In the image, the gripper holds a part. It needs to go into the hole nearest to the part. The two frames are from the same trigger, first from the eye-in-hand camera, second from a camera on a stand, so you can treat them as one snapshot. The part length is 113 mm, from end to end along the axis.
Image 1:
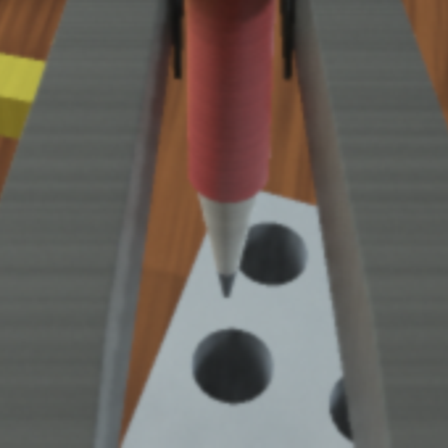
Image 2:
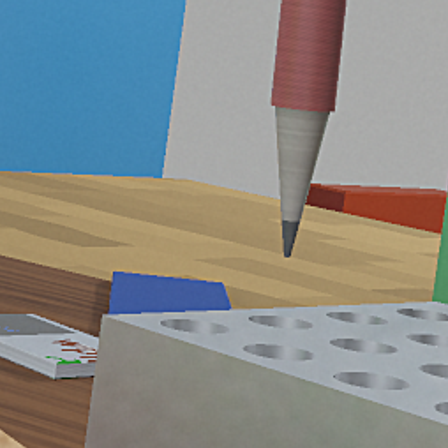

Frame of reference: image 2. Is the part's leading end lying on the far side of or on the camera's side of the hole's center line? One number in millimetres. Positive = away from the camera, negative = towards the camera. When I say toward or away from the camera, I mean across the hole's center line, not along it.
-1.8

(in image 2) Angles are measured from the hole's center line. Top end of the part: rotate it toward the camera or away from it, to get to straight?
Away

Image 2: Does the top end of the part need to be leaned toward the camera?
No

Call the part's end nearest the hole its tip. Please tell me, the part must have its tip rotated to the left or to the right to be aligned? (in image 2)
To the left.
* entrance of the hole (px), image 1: (232, 365)
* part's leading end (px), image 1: (226, 294)
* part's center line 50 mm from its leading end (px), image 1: (229, 95)
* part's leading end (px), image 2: (287, 256)
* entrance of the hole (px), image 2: (279, 352)
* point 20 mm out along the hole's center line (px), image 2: (292, 261)
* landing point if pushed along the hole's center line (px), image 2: (273, 353)
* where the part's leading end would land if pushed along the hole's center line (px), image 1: (221, 363)

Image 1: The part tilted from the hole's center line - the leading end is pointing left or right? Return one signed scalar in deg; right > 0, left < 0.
2

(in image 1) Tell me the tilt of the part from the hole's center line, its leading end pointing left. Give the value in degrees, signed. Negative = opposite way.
-2
